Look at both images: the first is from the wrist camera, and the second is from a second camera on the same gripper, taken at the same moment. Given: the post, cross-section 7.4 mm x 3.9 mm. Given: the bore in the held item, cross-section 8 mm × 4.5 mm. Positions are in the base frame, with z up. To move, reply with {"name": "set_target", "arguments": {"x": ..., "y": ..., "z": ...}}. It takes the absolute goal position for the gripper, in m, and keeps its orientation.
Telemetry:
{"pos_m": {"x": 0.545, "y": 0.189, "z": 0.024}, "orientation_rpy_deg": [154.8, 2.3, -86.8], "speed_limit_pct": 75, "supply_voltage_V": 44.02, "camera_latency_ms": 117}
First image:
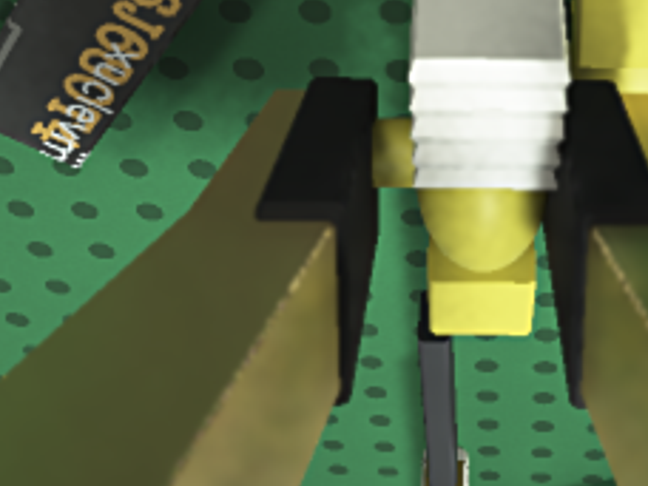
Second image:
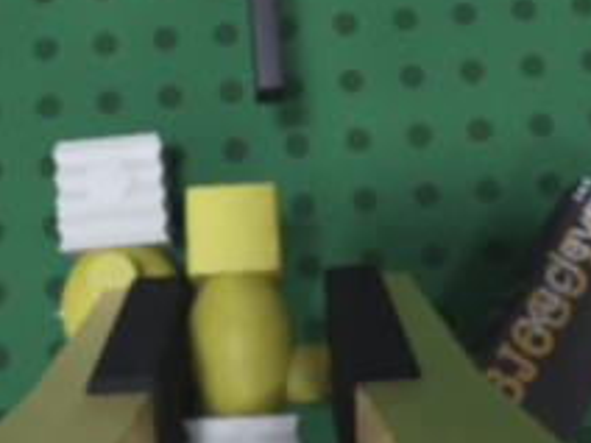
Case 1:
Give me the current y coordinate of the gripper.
0.189 m
